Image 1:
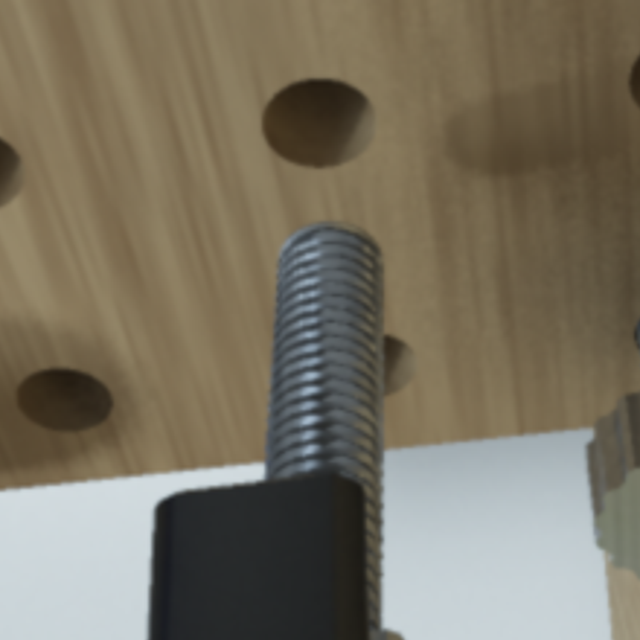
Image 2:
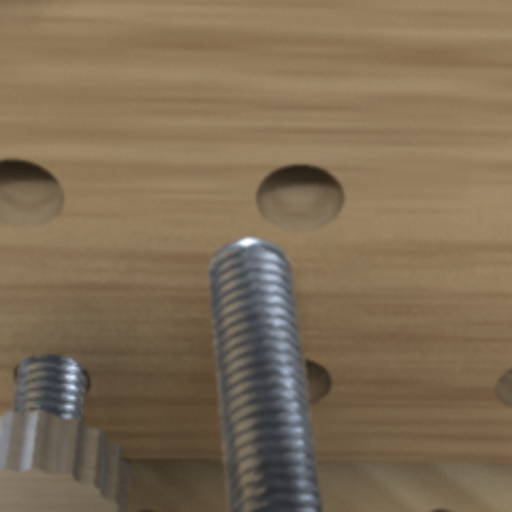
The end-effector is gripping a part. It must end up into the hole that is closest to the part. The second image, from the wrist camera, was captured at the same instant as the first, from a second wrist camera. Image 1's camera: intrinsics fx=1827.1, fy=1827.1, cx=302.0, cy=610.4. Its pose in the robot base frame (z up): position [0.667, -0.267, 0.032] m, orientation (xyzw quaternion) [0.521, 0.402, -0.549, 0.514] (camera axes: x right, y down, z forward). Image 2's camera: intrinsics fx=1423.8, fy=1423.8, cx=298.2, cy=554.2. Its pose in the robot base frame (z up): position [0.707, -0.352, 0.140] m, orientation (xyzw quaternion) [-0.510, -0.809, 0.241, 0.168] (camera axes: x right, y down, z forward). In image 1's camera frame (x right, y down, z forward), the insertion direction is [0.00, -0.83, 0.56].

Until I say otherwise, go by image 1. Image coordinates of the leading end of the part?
(331, 260)
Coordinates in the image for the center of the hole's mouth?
(319, 124)
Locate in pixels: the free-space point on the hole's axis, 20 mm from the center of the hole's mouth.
(321, 323)
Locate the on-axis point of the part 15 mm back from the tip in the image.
(326, 404)
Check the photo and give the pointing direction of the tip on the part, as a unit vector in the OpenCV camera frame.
[0.03, -0.78, 0.63]
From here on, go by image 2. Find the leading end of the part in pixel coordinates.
(250, 267)
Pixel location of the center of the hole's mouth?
(300, 198)
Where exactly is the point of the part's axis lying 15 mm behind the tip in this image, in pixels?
(262, 388)
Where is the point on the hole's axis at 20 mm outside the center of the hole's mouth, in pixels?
(301, 353)
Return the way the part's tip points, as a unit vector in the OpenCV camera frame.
[-0.09, -0.81, 0.57]
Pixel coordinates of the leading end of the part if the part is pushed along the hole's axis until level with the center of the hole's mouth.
(251, 198)
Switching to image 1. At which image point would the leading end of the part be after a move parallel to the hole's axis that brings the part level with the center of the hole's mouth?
(329, 171)
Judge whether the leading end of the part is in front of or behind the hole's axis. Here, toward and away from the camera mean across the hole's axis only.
behind
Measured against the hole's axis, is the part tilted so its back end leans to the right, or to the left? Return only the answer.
left
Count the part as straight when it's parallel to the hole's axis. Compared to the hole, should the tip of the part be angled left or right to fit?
Left.
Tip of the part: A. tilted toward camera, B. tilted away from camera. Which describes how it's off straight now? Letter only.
B
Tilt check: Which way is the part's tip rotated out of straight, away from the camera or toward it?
The tip is rotated 5° away from the camera.
